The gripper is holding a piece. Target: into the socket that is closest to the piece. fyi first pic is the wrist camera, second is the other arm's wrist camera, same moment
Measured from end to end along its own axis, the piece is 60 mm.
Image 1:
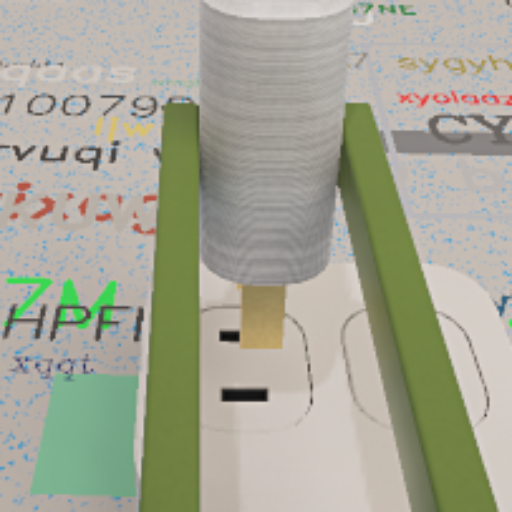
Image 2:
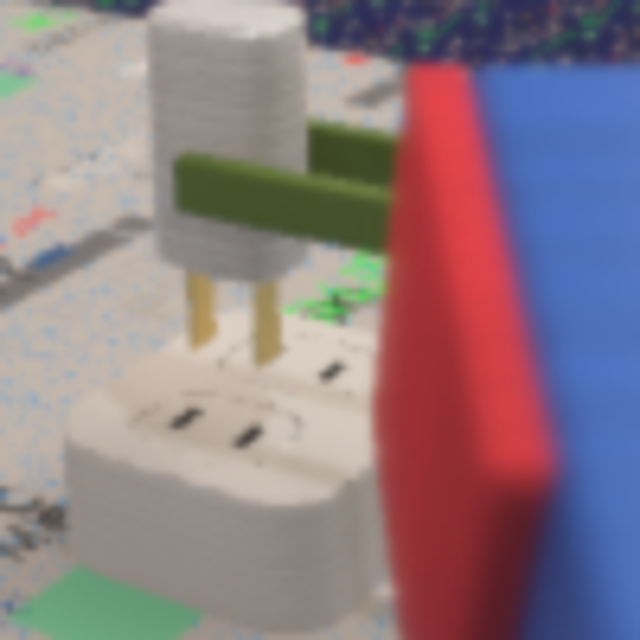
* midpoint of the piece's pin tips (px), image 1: [258, 316]
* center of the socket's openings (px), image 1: [243, 364]
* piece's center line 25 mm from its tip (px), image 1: [264, 188]
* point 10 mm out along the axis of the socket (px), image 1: [244, 320]
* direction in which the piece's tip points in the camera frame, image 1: [0.00, 0.87, 0.49]
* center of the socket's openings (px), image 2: [217, 427]
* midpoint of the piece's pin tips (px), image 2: [234, 353]
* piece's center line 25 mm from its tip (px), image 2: [230, 212]
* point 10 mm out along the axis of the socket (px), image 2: [215, 372]
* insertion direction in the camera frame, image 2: [0.04, 0.97, 0.23]
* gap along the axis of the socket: 13.4 mm
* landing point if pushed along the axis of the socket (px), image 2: [236, 426]
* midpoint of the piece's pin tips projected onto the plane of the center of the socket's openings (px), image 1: [255, 376]
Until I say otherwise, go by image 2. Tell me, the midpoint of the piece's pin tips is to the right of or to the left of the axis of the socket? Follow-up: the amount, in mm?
3.3 mm right
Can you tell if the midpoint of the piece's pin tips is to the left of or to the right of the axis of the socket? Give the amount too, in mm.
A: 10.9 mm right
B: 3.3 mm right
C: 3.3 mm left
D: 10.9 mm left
B
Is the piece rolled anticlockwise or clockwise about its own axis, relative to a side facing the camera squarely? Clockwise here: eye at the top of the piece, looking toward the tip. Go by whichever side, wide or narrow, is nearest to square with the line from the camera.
clockwise
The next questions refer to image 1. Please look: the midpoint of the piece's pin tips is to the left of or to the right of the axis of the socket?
right
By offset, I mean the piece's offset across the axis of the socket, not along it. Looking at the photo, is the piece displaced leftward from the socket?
No
